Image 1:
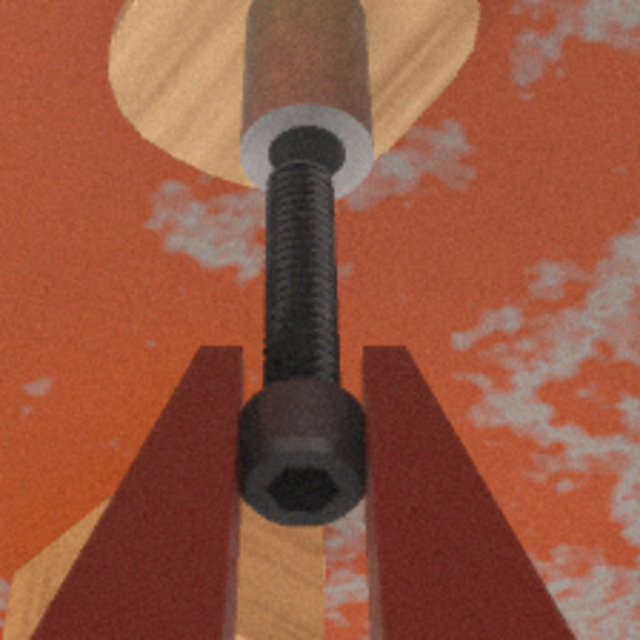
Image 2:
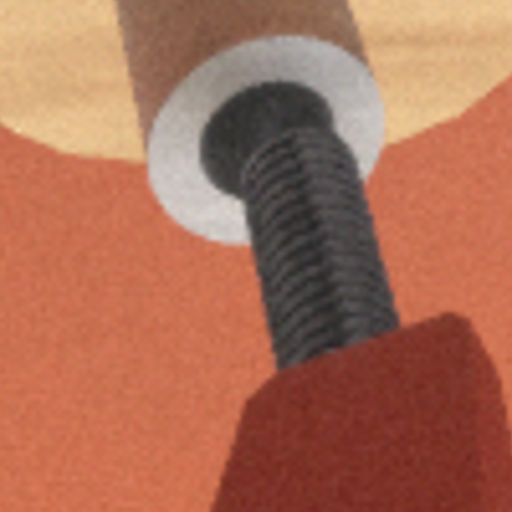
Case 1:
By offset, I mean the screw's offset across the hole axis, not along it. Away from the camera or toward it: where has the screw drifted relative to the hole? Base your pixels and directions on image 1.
Away from it

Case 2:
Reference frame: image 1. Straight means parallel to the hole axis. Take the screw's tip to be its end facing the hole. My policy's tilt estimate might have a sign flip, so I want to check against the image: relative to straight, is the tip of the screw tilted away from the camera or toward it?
The tip is tilted away from the camera.

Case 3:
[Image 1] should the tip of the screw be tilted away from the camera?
no

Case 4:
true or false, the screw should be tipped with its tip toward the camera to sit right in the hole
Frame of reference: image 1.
true
